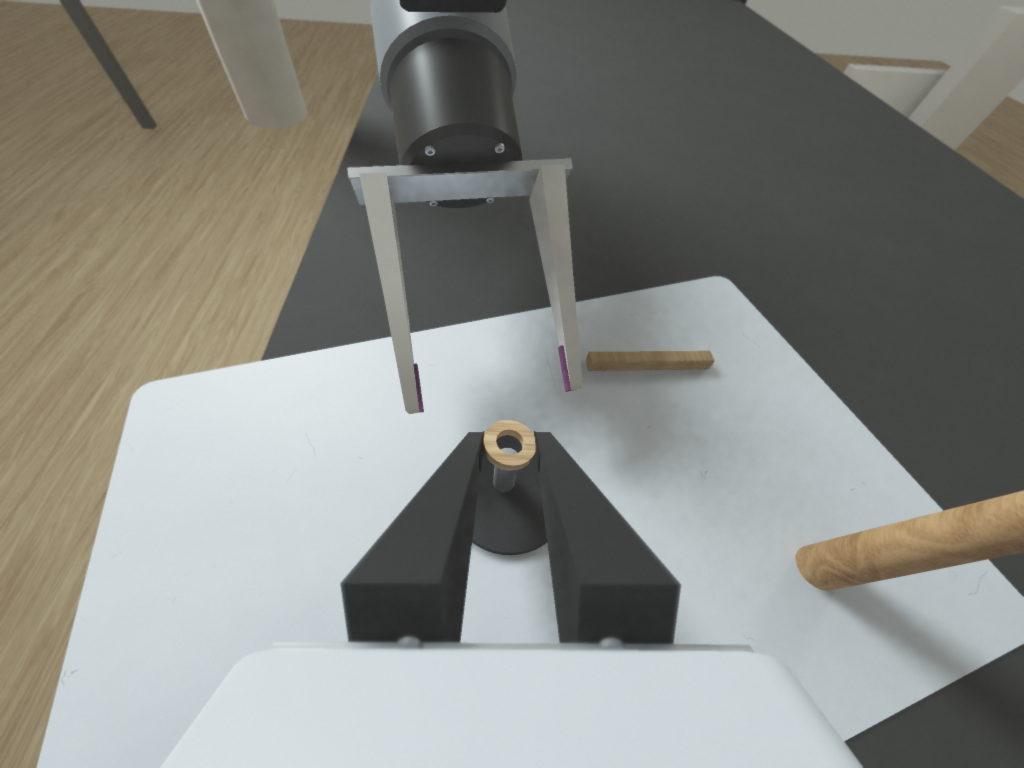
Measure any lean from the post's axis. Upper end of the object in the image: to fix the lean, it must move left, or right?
left
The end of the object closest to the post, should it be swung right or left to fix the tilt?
It should be swung right.
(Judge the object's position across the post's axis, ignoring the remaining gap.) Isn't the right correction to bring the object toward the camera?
Yes
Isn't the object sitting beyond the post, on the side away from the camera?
Yes
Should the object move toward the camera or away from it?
toward
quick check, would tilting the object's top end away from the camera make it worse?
yes
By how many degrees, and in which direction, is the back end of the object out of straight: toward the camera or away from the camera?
7.6°, away from the camera
